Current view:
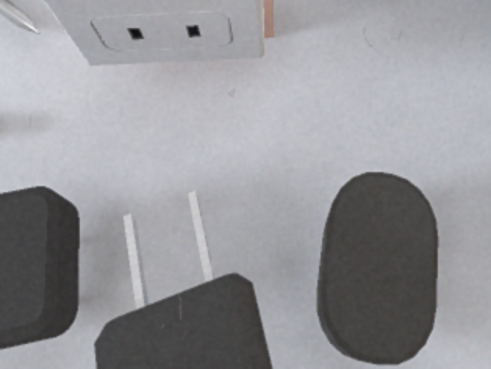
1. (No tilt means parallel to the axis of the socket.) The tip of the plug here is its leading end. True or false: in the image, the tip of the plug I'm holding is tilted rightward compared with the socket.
False
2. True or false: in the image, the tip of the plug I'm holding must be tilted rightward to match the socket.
True
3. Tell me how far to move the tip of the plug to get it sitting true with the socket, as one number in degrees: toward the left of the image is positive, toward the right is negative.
-14°
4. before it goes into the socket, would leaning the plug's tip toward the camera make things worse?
no
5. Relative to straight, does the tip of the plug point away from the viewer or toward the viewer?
away
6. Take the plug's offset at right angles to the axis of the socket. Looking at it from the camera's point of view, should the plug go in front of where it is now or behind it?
front
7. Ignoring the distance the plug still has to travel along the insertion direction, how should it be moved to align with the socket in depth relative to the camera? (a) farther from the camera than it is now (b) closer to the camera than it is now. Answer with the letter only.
b
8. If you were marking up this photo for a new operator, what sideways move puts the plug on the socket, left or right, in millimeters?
Left, 1.7 mm
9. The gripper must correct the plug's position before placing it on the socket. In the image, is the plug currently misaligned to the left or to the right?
To the right
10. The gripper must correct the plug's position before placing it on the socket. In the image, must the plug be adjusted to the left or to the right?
To the left
